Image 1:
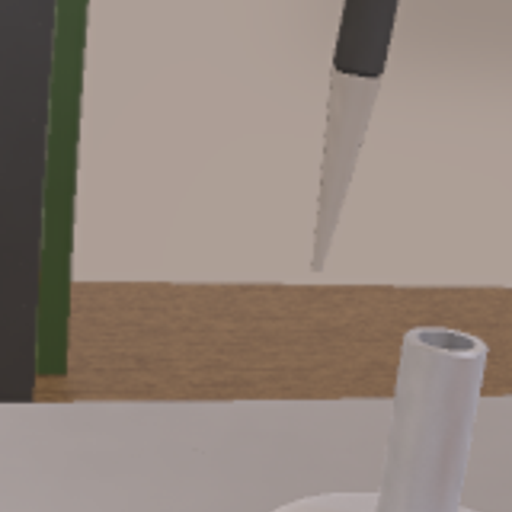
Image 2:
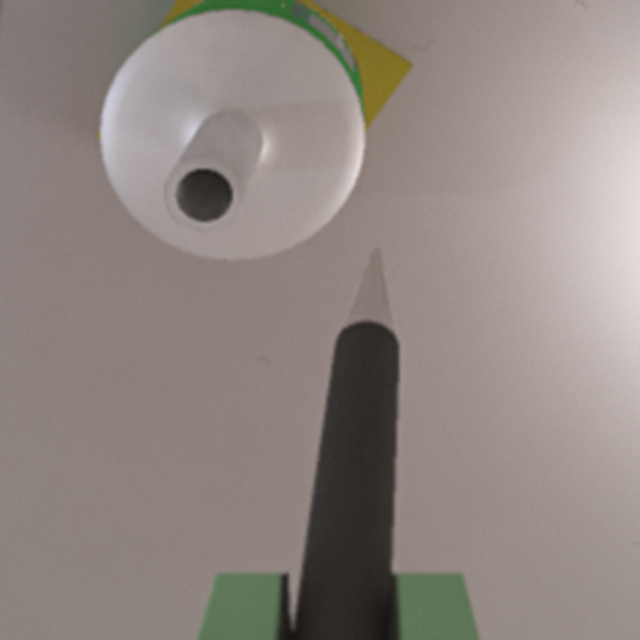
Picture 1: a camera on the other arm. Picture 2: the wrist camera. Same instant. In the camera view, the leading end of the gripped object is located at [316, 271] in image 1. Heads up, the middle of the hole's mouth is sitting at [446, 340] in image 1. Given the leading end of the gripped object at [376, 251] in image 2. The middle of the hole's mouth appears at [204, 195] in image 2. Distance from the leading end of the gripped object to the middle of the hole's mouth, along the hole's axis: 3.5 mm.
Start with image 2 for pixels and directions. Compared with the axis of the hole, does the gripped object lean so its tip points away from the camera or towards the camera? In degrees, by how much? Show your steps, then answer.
Tip at [376, 251]
50 mm back along its center line: [364, 378]
If it were straight, that would be at [382, 370]
The difference has a component of 11.4 px away from the camera
At about 6.09 px/mm, that's 11.4 / 6.09 = 1.9 mm
Its tail end leans asin(1.9 / 50) = 2° that way, so its tip points towards the camera
Answer: towards, 2°
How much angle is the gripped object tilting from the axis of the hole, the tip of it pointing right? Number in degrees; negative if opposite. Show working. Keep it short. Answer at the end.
Tip at [376, 251]
50 mm back along its center line: [364, 378]
If it were straight, that would be at [382, 370]
The difference has a component of 15.4 px left
At about 6.83 px/mm, that's 15.4 / 6.83 = 2.3 mm
Its tail end leans asin(2.3 / 50) = 3° that way, so its tip points right
Answer: +3
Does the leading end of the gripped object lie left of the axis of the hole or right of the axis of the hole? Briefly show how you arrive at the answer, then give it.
Tip at [376, 251], hole at [204, 195]
Gap along the axis ≈ 3.5 mm
Pushed straight in, it lands at [375, 245]
Its miss has a component of 178.3 px right
Scale that way ≈ 5.27 px/mm
Offset = 178.3 / 5.27 = 33.8 mm
Answer: right
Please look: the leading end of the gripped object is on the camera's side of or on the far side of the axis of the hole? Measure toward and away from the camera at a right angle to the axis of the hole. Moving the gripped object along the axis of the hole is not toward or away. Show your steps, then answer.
Image 2: tip at [376, 251], hole at [204, 195]
Image 1: tip at [316, 271], hole at [446, 340]
Let g be the gap along the axis, d the offset away from image 2's camera, and s the offset to the right in image 2
s ≈ 33.8 mm
In image 2 it looks -3.5 mm out along the axis: 0.32 g + 0.91 d - 0.25 s = -3.5
In image 1 it looks 9.3 mm out along the axis: 0.96 g + 0.25 d + 0.14 s = 9.3
Solving: g = 3.7 mm, d = 4.1 mm
Answer: far side
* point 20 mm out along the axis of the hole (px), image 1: [463, 235]
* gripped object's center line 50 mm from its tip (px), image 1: [367, 23]
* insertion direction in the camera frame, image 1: [-0.14, 0.95, 0.27]
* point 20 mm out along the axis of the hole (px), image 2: [188, 229]
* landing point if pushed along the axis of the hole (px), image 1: [314, 288]
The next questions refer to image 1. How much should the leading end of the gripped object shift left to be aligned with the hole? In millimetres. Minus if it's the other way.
-26.4
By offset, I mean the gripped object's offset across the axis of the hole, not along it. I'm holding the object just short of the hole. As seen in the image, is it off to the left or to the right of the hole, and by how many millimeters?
To the left, 26.4 mm
